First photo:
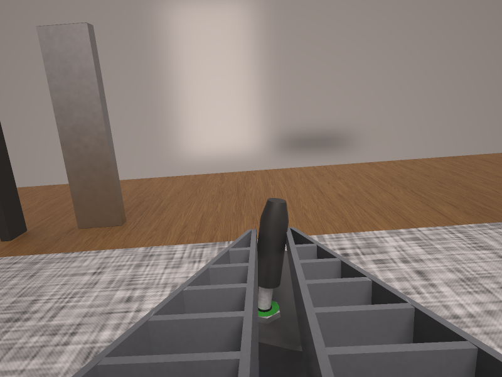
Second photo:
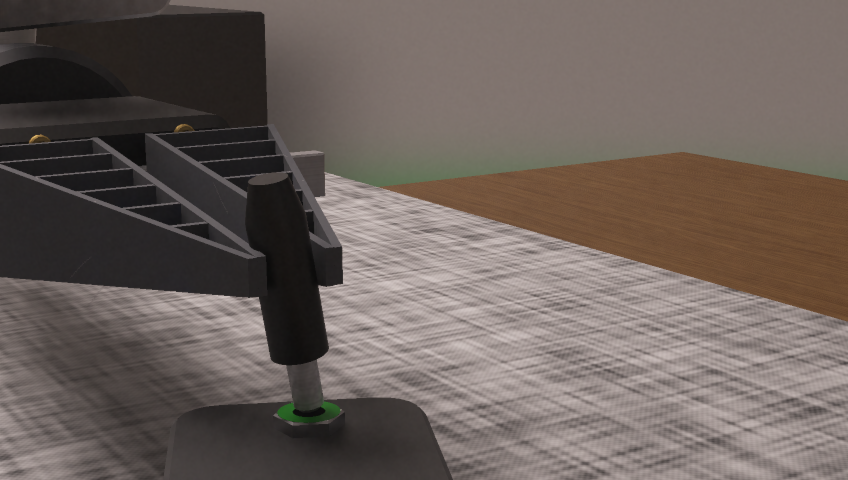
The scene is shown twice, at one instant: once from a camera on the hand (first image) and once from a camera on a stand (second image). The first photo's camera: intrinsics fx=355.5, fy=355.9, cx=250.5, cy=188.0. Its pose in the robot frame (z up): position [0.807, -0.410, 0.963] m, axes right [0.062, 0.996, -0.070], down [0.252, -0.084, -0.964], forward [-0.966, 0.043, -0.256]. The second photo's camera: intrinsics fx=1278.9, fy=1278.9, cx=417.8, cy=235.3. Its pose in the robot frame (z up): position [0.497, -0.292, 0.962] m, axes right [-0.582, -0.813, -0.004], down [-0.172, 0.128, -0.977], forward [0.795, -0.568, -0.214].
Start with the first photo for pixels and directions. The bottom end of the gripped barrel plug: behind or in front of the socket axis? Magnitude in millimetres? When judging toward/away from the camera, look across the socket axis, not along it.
0.6 mm in front
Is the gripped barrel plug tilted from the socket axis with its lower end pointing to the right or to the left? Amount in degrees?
10° left
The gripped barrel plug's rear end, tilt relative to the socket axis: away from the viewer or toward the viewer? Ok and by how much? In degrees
2° away
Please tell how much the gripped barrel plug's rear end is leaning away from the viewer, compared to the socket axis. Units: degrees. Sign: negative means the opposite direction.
2
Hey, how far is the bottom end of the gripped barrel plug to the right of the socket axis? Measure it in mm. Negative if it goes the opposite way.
-0.4
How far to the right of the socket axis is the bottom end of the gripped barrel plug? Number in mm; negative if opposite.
-0.4
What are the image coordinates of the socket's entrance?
(264, 307)
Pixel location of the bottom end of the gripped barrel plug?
(263, 307)
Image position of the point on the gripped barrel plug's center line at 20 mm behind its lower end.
(269, 259)
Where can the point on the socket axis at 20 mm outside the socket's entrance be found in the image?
(261, 261)
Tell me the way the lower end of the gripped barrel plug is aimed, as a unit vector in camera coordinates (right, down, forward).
[-0.10, 0.97, 0.22]
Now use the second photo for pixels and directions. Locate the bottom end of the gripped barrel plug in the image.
(309, 407)
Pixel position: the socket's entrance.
(309, 411)
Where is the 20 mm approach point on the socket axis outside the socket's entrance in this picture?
(306, 303)
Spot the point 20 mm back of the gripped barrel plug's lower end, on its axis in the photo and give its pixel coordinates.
(291, 305)
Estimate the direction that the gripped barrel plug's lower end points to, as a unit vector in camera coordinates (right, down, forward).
[0.13, 0.93, 0.33]
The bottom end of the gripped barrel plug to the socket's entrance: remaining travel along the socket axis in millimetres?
0.5 mm
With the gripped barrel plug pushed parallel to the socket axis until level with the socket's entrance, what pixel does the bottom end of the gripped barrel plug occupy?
(309, 410)
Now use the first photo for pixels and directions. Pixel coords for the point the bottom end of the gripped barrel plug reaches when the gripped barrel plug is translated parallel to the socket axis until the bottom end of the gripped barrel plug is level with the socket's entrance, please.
(263, 308)
